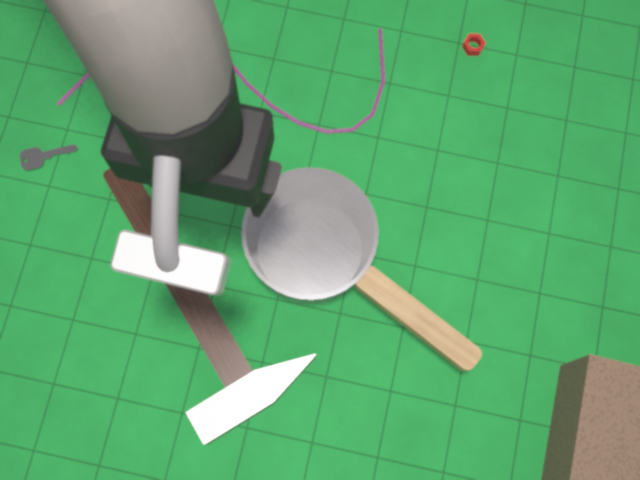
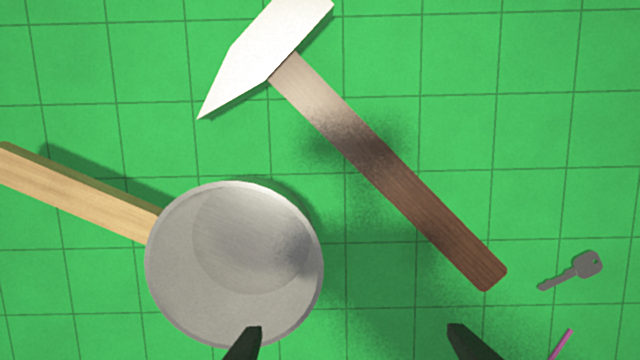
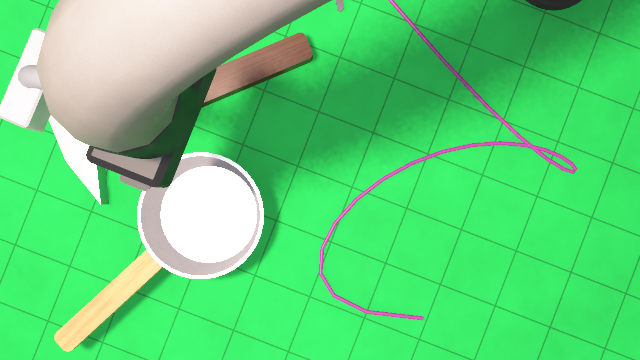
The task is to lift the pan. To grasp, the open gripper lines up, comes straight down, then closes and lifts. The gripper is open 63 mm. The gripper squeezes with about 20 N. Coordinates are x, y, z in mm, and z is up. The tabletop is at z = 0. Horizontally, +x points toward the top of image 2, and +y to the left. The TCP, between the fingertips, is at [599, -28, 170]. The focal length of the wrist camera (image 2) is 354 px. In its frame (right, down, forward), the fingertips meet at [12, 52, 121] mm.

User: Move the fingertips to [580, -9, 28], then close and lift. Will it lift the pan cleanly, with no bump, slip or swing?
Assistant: Yes.

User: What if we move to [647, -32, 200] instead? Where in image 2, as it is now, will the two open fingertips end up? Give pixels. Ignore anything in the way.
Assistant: [251, 225] and [522, 220]

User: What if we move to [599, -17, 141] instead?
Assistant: [248, 292] and [398, 290]
